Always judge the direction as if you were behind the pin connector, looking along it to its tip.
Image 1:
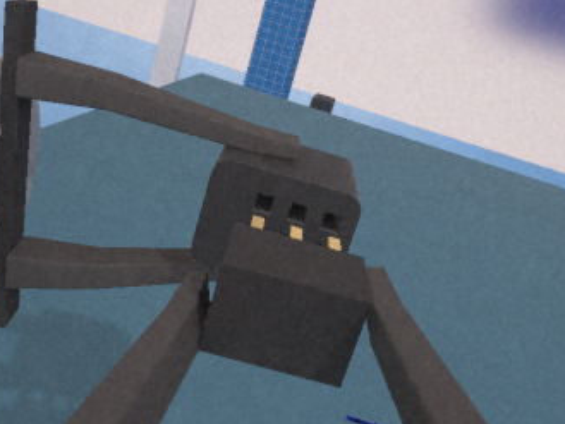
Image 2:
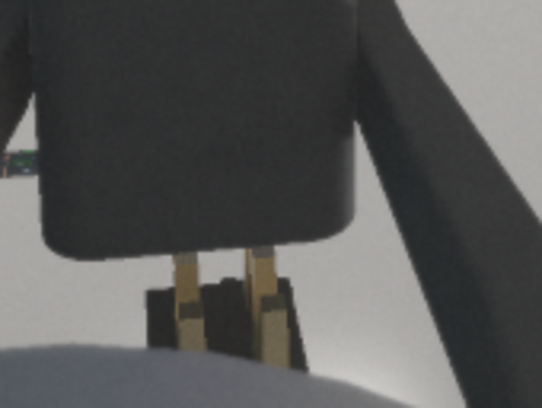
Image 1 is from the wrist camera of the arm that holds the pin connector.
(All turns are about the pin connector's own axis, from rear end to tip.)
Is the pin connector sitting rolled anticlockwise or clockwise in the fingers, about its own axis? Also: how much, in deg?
clockwise, 18 deg
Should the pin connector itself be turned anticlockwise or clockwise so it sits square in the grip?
anticlockwise
